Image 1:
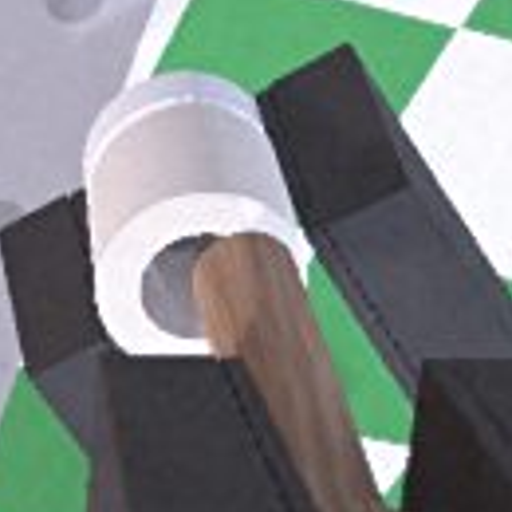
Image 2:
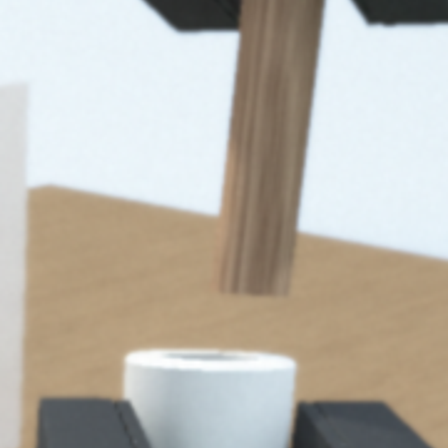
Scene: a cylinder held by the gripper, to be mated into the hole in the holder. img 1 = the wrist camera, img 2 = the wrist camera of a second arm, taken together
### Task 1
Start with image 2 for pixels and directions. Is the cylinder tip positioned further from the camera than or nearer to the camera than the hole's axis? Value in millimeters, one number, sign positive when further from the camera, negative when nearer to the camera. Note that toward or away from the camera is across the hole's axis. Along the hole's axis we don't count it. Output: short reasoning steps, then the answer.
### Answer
Image 2: tip at (249, 294), hole at (209, 357)
Image 1: tip at (244, 276), hole at (201, 287)
Let g be the gap along the axis, d the offset away from image 2's camera, and s the offset to the right in image 2
s ≈ 3.5 mm
In image 2 it looks 6.5 mm out along the axis: 1.0 g + 0.08 d = 6.5
In image 1 it looks -0.2 mm out along the axis: 0.51 g - 0.86 d - 0.06 s = -0.2
Solving: g = 6.2 mm, d = 3.7 mm
Answer: 3.7

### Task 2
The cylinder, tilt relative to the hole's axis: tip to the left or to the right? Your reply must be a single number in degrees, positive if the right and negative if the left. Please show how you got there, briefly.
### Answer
Tip at (249, 294)
20 mm back along its center line: (273, 88)
If it were straight, that would be at (263, 88)
The difference has a component of 10.1 px to the right
At about 10.54 px/mm, that's 10.1 / 10.54 = 1.0 mm
Its tail end leans asin(1.0 / 20) = 3° that way, so its tip points to the left
Answer: -3
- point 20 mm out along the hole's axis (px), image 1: (227, 427)
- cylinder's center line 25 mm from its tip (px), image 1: (303, 460)
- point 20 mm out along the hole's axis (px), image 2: (222, 152)
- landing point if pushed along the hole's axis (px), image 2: (245, 355)
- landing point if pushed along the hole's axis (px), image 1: (235, 236)
